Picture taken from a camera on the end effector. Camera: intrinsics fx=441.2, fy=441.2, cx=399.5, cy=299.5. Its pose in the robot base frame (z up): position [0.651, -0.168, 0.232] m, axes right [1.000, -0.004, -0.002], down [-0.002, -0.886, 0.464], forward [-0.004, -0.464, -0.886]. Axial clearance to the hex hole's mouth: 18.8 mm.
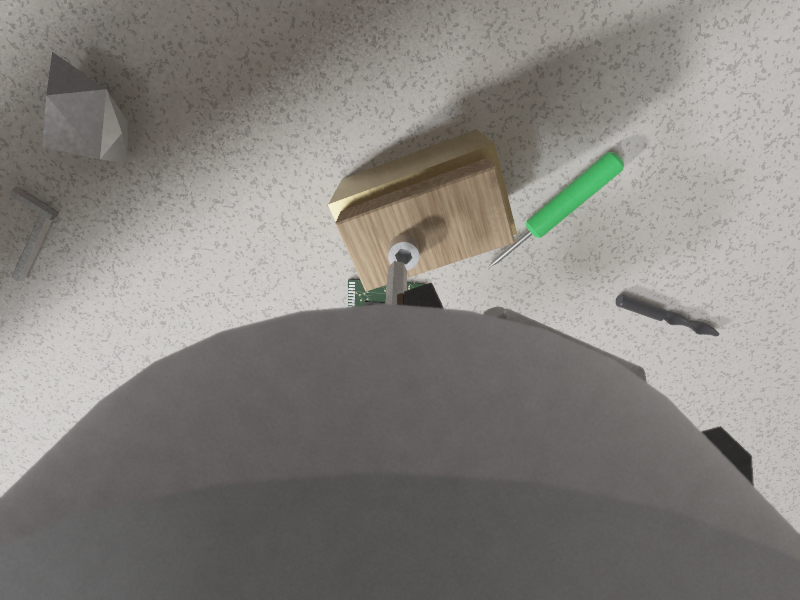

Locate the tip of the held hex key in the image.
(397, 268)
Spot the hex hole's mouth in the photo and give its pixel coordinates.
(403, 256)
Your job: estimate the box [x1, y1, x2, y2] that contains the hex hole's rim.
[395, 248, 412, 264]
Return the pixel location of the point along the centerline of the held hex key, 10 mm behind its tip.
(396, 284)
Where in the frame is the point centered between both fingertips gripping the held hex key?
(392, 316)
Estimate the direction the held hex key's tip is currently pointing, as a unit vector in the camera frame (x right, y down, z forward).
[0.01, -0.57, 0.82]
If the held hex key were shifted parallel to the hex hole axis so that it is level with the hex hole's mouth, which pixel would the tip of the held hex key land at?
(397, 248)
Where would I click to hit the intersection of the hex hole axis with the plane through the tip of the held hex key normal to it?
(404, 277)
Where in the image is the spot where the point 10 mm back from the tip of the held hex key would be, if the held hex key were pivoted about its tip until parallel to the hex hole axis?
(397, 280)
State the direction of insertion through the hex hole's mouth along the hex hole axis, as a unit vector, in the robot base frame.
[0.00, 0.00, -1.00]
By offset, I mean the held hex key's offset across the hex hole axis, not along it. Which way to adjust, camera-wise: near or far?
Far.
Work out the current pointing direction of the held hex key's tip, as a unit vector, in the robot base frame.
[0.01, 0.13, -0.99]
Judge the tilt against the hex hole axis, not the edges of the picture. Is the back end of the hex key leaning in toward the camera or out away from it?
away
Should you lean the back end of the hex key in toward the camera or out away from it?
toward
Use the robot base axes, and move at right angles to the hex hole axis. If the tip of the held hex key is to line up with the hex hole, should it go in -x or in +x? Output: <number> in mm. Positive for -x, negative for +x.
-2.3
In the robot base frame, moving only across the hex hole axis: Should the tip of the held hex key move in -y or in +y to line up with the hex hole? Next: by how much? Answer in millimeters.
3.4 mm -y
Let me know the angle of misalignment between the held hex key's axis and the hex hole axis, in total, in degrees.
7
